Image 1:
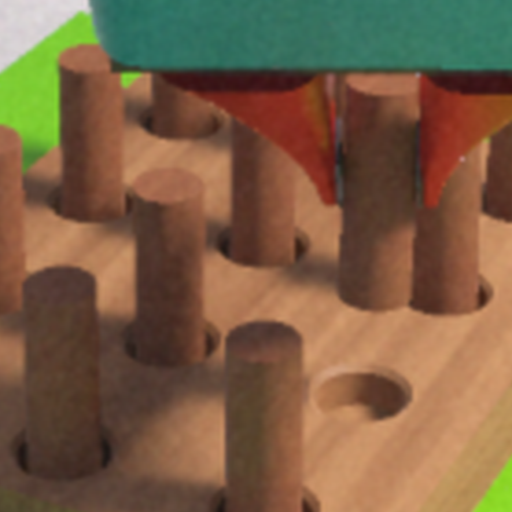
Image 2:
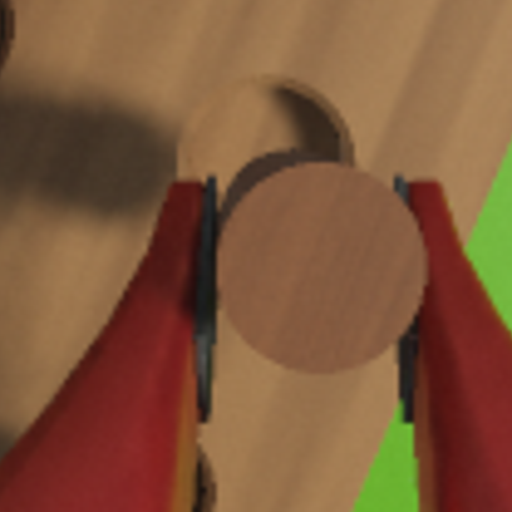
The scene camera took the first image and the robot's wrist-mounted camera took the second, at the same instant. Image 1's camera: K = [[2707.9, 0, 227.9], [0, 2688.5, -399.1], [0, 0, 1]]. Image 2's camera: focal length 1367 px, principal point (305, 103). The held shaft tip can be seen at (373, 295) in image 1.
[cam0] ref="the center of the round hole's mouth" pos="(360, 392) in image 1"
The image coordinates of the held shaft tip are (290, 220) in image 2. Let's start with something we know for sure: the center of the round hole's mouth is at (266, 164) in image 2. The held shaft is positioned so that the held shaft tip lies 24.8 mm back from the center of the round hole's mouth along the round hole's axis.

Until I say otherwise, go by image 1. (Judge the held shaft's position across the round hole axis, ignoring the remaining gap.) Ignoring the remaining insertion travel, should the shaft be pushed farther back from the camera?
Yes.
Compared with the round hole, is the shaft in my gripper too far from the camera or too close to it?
It's too close to the camera.
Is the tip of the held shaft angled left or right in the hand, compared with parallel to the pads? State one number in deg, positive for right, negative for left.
-3
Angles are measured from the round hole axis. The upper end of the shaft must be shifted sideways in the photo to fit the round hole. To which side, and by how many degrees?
Left, 2°
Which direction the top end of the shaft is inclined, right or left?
It is inclined to the right.
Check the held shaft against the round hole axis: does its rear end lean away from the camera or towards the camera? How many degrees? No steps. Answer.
Away, 5°
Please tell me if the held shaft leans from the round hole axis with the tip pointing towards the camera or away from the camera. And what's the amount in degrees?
Towards, 5°
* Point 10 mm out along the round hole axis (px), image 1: (360, 350)
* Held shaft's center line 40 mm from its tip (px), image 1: (382, 112)
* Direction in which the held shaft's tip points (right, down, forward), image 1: [-0.03, 0.98, 0.20]
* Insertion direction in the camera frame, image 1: [0.00, 0.96, 0.29]
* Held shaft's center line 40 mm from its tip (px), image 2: (315, 258)
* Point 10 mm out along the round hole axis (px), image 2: (266, 175)
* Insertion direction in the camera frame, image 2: [-0.03, -0.08, 1.00]
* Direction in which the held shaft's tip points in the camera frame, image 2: [-0.06, 0.01, 1.00]
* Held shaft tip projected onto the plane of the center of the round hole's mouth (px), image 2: (287, 187)
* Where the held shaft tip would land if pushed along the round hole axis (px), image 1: (372, 400)
